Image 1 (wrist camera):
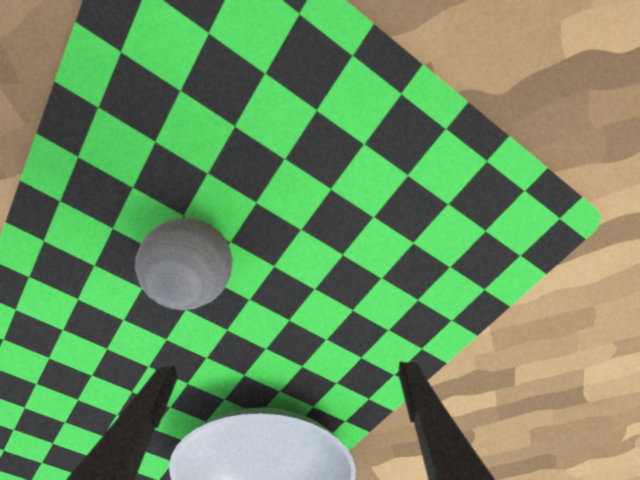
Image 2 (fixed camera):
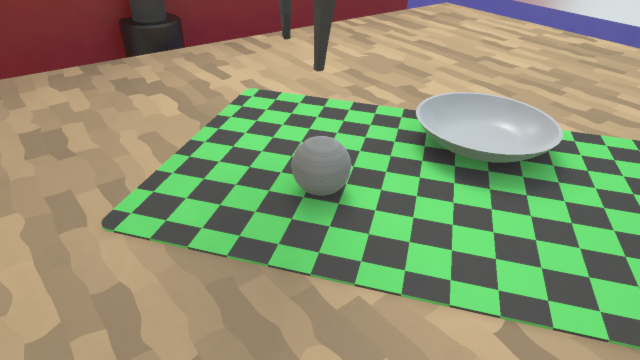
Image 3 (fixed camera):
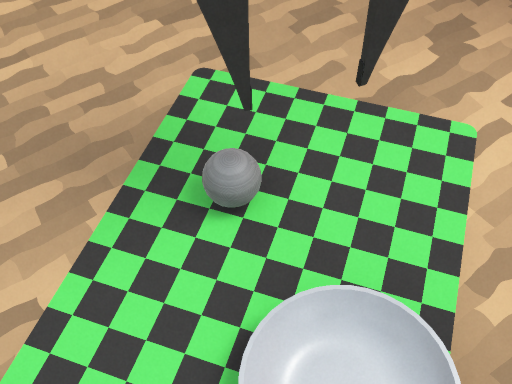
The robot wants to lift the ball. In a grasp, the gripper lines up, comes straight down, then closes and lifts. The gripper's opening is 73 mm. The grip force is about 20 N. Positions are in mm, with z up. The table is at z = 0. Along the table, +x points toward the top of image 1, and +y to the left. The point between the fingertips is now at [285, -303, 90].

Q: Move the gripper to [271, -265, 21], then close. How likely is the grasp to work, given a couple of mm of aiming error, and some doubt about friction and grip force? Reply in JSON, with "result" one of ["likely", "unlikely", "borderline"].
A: {"result": "unlikely"}

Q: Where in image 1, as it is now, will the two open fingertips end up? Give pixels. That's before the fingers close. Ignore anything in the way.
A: [148, 289] and [293, 286]

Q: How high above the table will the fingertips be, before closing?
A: 21 mm

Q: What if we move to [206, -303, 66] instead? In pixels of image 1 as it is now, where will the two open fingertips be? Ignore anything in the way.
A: [220, 453] and [373, 449]

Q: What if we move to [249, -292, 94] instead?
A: [159, 454] and [361, 450]
